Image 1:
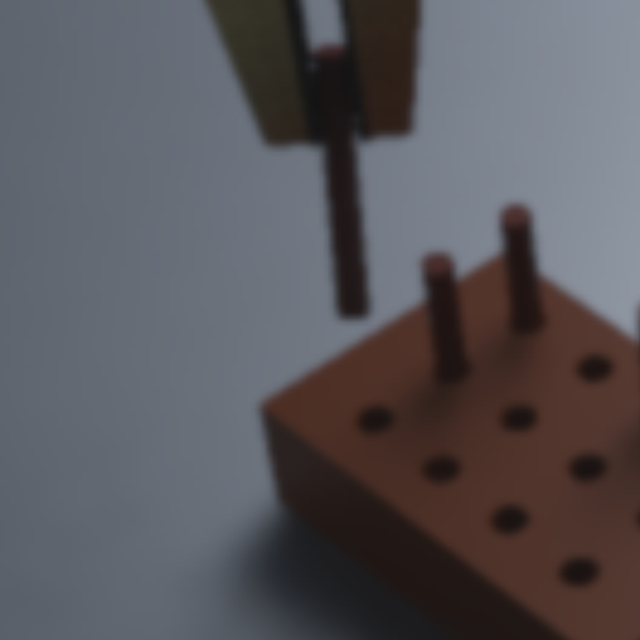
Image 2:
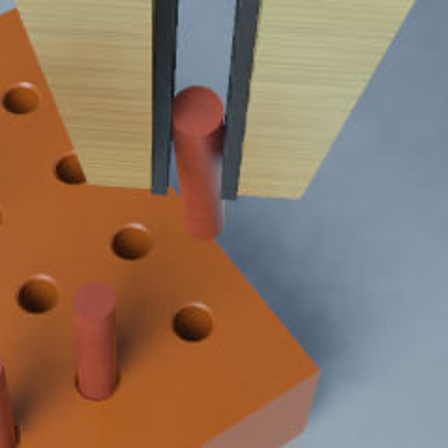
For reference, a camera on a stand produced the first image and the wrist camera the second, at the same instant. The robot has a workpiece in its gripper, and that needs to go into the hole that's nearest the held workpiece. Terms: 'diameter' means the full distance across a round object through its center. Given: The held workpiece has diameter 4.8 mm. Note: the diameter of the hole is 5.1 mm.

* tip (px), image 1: (353, 314)
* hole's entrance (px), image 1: (374, 419)
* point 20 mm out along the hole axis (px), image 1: (357, 313)
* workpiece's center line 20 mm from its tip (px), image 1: (342, 177)
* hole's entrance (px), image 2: (193, 322)
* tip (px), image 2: (204, 220)
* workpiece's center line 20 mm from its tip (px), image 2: (200, 170)
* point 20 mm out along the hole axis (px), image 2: (199, 240)
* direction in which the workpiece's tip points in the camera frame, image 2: [0.04, 0.31, 0.95]
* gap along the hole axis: 21.6 mm
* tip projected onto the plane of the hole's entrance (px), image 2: (196, 309)
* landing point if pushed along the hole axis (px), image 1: (372, 428)
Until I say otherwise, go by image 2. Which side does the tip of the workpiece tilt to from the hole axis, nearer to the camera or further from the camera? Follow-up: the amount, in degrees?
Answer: further, 18°
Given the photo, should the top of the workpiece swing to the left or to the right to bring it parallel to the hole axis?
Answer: right
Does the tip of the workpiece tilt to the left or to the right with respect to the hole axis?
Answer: right
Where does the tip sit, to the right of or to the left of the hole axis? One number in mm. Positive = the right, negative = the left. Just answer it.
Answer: +0.3
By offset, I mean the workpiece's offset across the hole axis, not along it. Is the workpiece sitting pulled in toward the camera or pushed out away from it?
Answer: Pushed out away from the camera, 1.8 mm.
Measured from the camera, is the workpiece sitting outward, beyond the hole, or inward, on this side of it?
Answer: Outward
